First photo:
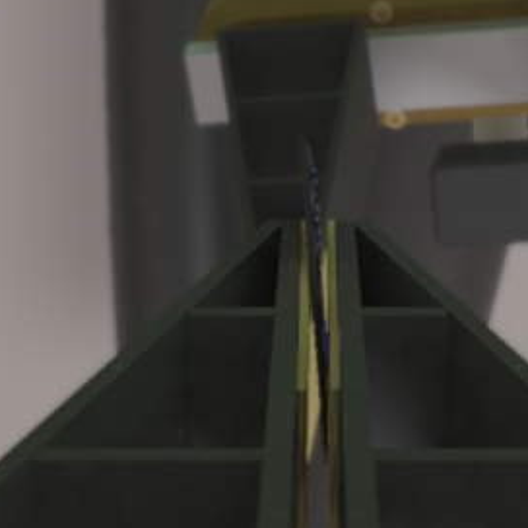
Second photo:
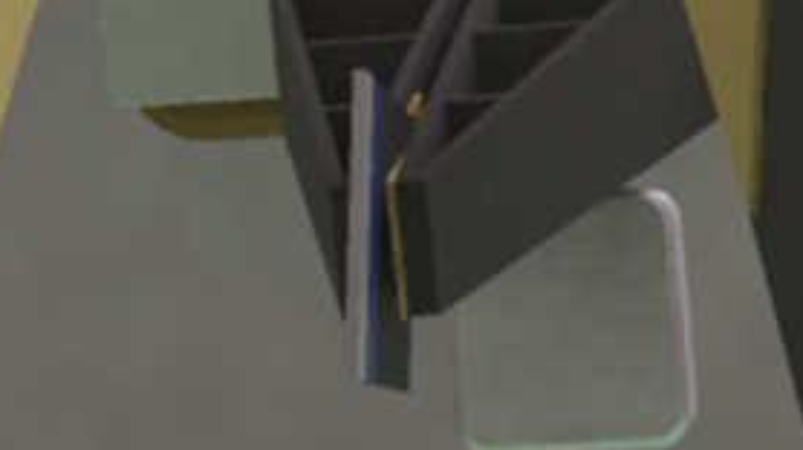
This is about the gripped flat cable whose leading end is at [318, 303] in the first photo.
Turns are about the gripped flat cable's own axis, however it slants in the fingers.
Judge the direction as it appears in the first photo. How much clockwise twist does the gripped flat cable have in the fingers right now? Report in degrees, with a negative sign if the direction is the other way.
-4
